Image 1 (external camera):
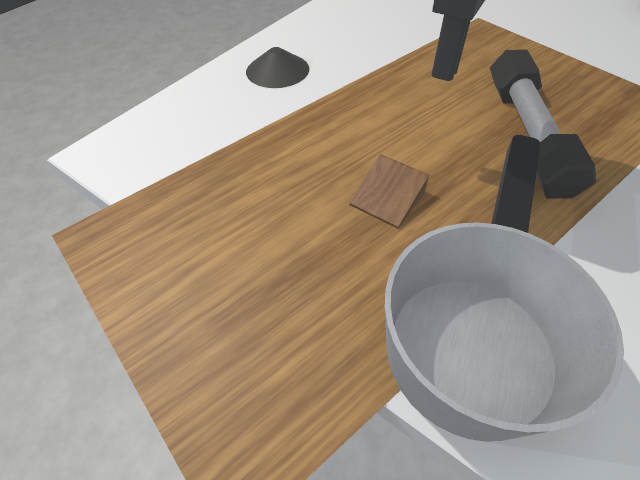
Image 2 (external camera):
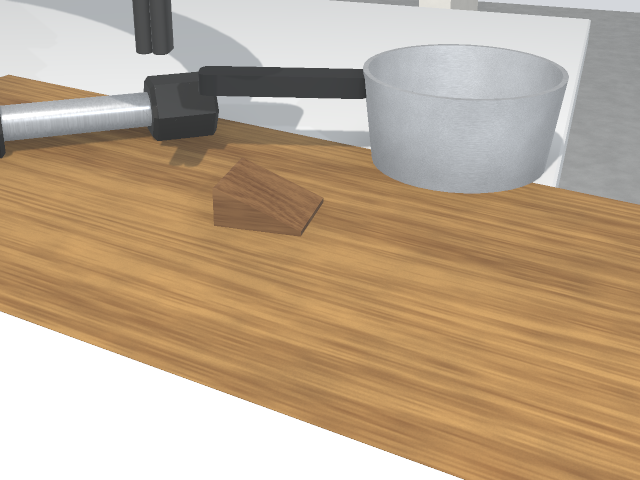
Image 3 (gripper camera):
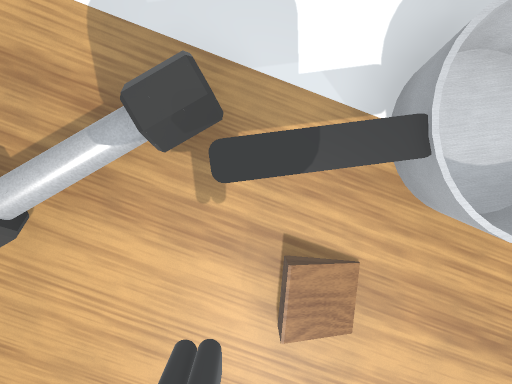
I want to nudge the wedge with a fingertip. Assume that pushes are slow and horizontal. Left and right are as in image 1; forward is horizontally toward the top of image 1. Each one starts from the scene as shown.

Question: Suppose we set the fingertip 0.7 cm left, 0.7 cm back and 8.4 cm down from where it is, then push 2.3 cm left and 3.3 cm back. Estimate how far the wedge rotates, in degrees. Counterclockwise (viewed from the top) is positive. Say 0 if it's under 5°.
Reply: 0

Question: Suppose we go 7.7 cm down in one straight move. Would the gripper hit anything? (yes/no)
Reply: no

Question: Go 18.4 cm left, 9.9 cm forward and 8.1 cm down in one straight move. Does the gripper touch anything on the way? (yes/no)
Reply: no

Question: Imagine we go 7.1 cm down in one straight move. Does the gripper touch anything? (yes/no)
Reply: no
